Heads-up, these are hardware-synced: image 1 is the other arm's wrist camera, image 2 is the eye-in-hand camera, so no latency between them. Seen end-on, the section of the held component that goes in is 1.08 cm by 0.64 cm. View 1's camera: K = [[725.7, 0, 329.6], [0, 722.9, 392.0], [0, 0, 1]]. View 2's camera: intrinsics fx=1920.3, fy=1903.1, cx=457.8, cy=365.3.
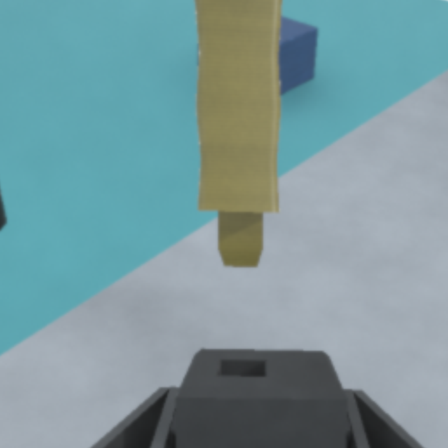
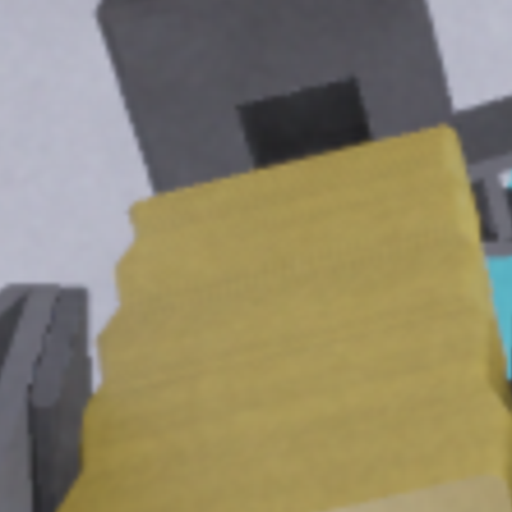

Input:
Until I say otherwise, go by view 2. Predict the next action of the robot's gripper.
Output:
It's lined up and straight, so guide it straight in.
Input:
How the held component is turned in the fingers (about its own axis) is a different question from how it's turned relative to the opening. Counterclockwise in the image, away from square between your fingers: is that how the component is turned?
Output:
Yes
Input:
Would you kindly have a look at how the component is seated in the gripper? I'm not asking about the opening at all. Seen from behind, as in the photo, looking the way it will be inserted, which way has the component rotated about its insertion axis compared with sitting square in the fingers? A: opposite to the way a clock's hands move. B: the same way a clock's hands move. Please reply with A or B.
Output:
A
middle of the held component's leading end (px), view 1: (241, 264)
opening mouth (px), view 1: (242, 367)
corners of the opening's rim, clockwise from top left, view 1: (221, 359), (266, 360), (266, 376), (217, 375)
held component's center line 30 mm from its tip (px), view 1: (241, 51)
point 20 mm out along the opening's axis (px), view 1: (243, 238)
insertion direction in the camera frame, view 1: [-0.04, 0.97, 0.25]
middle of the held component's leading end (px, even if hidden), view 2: (306, 188)
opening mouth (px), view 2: (305, 128)
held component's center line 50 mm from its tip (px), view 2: (301, 460)
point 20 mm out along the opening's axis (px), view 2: (303, 201)
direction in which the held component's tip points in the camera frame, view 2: [-0.07, -0.43, 0.90]
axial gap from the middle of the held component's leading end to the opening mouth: 16.1 mm
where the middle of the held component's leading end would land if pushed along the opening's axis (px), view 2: (307, 130)
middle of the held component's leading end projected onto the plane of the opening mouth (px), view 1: (241, 367)
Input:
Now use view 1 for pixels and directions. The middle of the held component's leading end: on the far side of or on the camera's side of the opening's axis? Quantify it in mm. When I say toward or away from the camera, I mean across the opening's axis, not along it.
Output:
camera's side, 0.1 mm
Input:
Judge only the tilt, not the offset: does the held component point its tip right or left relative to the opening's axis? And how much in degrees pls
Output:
right, 0.3 degrees
